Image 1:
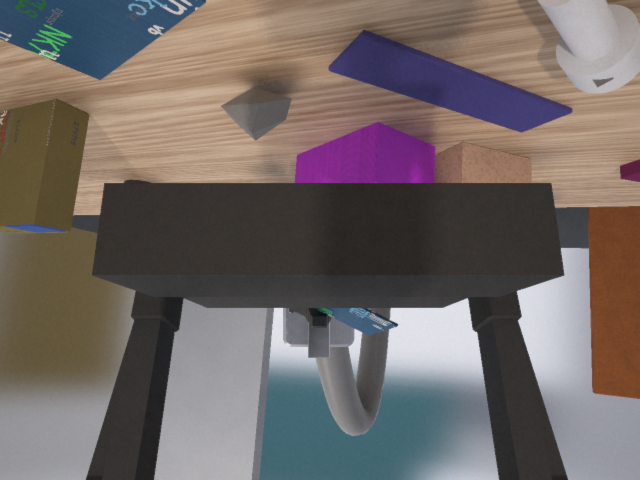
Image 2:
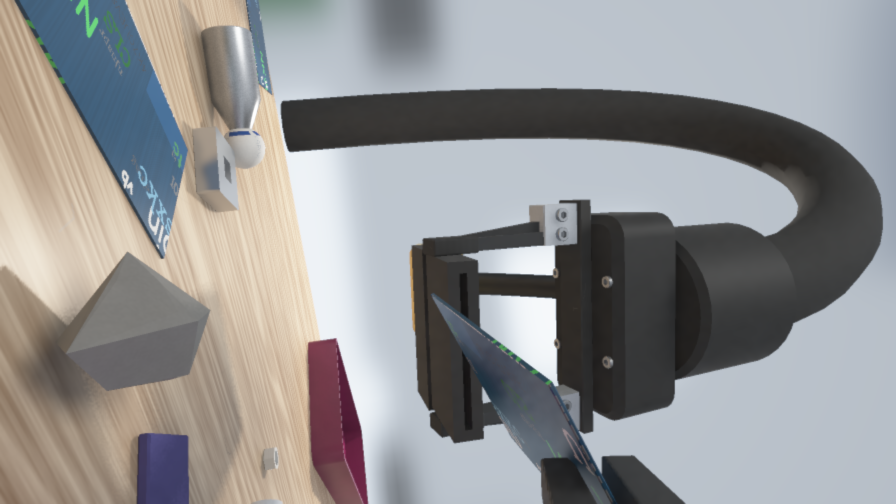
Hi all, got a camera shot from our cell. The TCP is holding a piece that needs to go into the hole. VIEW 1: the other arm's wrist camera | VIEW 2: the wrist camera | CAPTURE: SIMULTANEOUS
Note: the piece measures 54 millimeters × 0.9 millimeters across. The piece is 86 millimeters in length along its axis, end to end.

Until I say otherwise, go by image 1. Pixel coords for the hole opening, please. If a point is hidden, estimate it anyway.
(324, 288)
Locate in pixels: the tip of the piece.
(321, 286)
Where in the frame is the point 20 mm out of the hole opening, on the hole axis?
(324, 297)
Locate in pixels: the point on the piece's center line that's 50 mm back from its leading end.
(320, 303)
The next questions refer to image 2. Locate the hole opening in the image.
(466, 352)
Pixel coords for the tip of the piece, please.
(473, 367)
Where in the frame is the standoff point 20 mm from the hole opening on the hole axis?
(483, 369)
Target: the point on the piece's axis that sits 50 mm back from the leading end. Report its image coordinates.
(535, 431)
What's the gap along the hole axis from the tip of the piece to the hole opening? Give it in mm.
19 mm
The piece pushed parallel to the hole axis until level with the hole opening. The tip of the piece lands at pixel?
(457, 350)
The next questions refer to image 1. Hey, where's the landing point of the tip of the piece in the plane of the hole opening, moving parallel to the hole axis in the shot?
(321, 276)
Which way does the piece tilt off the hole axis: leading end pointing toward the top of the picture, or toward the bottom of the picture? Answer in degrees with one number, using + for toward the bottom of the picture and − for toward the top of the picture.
1
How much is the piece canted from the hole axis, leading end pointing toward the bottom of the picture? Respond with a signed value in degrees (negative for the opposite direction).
1
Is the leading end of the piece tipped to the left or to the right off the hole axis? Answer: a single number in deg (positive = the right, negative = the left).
0
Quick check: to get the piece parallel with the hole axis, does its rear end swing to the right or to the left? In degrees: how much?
0°
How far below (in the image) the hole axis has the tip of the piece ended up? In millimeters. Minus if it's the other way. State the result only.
-3
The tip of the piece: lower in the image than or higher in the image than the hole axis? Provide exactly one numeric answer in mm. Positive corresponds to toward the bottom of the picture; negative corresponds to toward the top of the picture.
-3
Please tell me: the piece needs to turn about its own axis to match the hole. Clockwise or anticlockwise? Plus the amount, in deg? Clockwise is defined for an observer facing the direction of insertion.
Clockwise, 27°
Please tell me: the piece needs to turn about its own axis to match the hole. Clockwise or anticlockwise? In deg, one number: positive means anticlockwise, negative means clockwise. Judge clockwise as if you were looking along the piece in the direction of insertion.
-27
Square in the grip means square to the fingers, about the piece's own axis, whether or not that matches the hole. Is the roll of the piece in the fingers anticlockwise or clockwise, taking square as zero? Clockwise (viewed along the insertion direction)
Anticlockwise
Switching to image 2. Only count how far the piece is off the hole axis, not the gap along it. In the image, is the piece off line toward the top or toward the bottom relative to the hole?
Toward the top
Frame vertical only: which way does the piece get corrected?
Toward the bottom
